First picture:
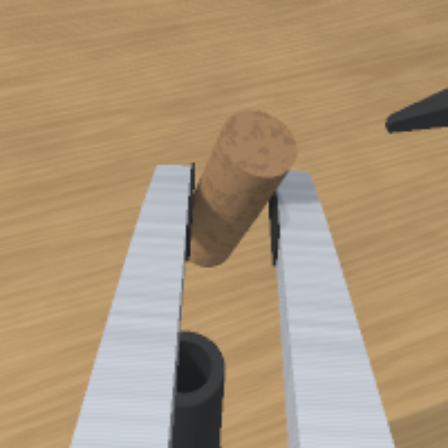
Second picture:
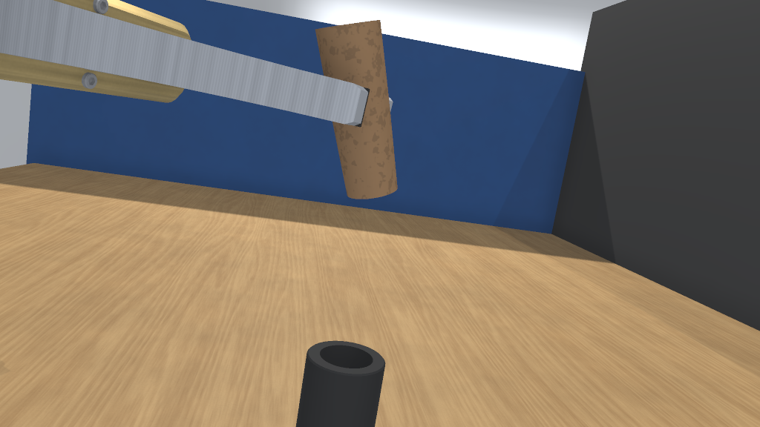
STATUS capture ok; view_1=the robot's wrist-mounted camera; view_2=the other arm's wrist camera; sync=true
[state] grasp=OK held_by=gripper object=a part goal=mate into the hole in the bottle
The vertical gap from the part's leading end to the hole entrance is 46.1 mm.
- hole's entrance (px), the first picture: (183, 366)
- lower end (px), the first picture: (205, 240)
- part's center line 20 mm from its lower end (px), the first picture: (229, 196)
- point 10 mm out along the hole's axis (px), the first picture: (184, 342)
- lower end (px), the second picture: (372, 191)
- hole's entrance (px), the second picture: (346, 356)
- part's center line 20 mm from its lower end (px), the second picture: (360, 112)
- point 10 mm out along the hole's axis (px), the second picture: (352, 321)
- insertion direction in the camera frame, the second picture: [-0.16, 0.98, 0.14]
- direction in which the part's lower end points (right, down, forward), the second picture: [0.14, 0.94, 0.30]
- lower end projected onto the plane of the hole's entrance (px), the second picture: (344, 362)
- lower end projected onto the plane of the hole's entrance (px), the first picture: (199, 363)

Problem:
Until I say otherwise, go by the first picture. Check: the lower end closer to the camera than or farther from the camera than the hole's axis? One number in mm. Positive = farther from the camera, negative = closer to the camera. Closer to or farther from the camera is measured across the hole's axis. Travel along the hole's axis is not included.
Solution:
+0.9

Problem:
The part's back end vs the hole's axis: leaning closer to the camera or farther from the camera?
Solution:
closer

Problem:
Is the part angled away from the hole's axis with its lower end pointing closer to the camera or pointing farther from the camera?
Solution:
farther

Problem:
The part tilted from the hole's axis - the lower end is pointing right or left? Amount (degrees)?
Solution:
13° left

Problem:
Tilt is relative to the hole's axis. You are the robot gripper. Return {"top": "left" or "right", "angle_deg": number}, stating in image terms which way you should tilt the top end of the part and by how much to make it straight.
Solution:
{"top": "left", "angle_deg": 13}
